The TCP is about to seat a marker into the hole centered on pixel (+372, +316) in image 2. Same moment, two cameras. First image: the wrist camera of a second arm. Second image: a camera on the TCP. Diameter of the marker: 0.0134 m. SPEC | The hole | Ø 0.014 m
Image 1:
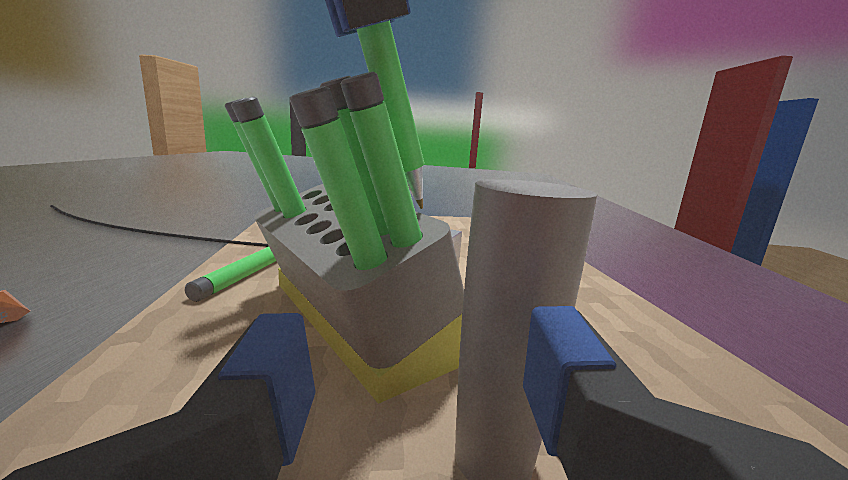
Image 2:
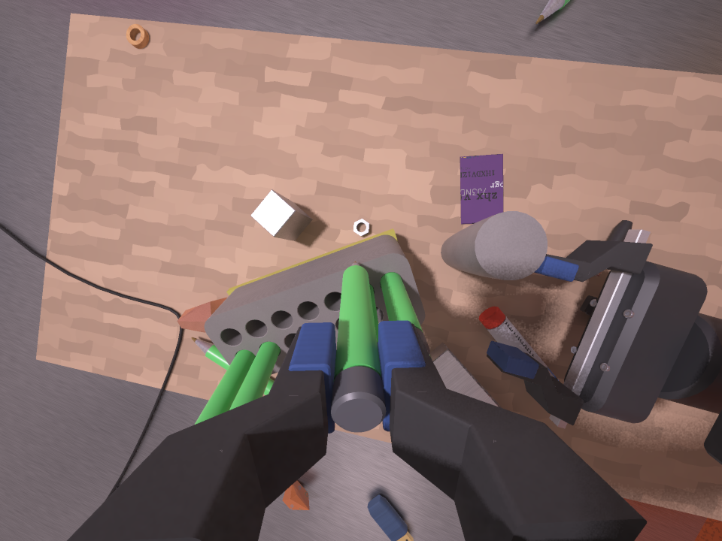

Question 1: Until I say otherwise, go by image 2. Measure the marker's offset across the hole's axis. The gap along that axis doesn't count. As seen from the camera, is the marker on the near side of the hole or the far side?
near
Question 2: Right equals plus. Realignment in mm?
8.1 mm
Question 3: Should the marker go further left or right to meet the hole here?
right
